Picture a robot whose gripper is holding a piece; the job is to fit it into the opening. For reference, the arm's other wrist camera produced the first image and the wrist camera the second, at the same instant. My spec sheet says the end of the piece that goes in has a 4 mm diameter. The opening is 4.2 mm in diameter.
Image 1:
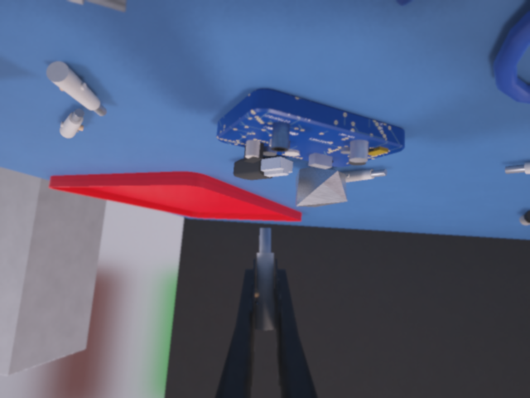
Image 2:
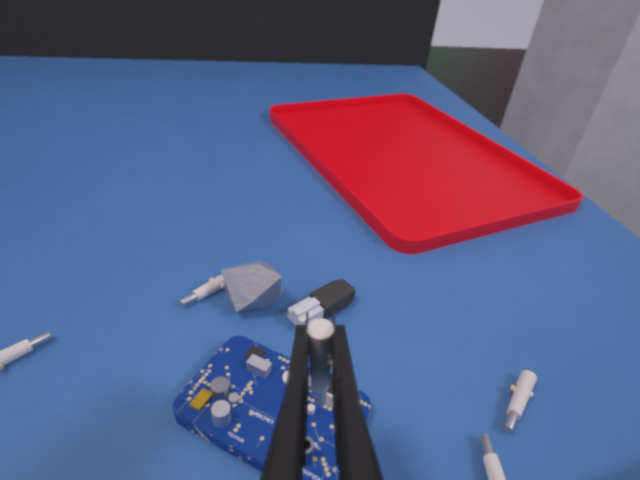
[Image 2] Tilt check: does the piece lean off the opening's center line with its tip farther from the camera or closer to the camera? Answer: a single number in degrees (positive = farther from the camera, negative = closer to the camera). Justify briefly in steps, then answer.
If it were straight, the piece would be seen about 34° from end-on
It's seen about 33° from end-on
Its back end leans 34 - 33 = 1° closer to the camera, so its tip points farther from the camera
Final answer: 1
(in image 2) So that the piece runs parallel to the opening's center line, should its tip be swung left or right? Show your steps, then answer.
Tip at (320,400)
30 mm back along its center line: (320,339)
If it were straight, that would be at (328,338)
The difference has a component of 8.3 px left
At about 3.56 px/mm, that's 8.3 / 3.56 = 2.3 mm
Its back end leans asin(2.3 / 30) = 4° that way, so its tip points right
Final answer: left
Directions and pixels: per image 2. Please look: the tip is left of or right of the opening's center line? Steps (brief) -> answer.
Tip at (320,400), opening at (305,444)
Gap along the axis ≈ 30.0 mm
Pushed straight in, it lands at (313,448)
Its miss has a component of 8.7 px right
Scale that way ≈ 2.75 px/mm
Offset = 8.7 / 2.75 = 3.2 mm
Final answer: right
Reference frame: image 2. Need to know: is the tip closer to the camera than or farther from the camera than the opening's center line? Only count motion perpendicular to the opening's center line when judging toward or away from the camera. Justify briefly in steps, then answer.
Image 2: tip at (320,400), opening at (305,444)
Image 1: tip at (265,228), opening at (279,149)
Let g be the gap along the axis, d the offset away from image 2's camera, and s the offset to the right in image 2
s ≈ 3.2 mm
In image 2 it looks 13.3 mm out along the axis: 0.48 g + 0.88 d - 0.02 s = 13.3
In image 1 it looks 28.4 mm out along the axis: 0.96 g + 0.28 d - 0.04 s = 28.4
Solving: g = 30.1 mm, d = -1.2 mm
Final answer: closer
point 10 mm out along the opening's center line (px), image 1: (277,175)
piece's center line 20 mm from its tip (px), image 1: (265,285)
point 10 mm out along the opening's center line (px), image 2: (306,429)
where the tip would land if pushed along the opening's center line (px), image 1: (271,147)
